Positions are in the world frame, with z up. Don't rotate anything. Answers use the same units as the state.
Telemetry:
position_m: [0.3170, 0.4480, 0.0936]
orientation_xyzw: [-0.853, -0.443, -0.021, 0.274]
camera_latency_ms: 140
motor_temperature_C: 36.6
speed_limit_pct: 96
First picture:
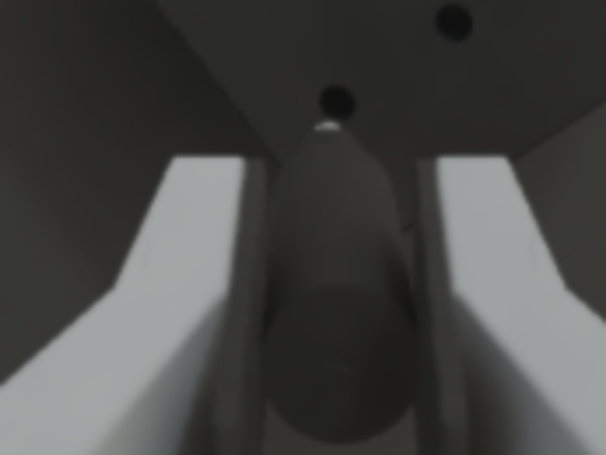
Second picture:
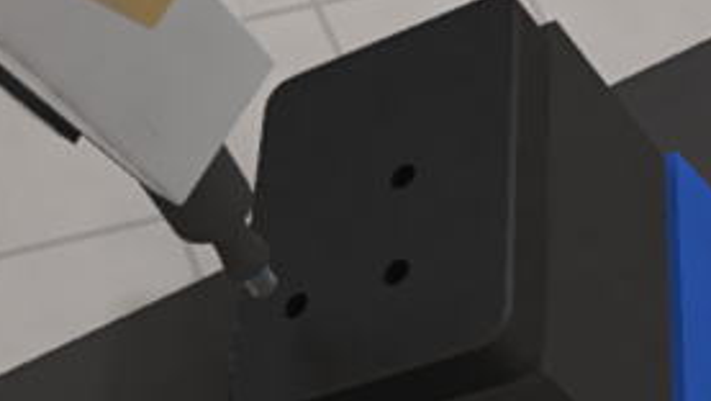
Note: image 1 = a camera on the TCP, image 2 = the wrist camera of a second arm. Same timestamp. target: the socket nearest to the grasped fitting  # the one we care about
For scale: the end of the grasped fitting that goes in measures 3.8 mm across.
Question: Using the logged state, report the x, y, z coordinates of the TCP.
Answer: [0.3170, 0.4480, 0.0936]
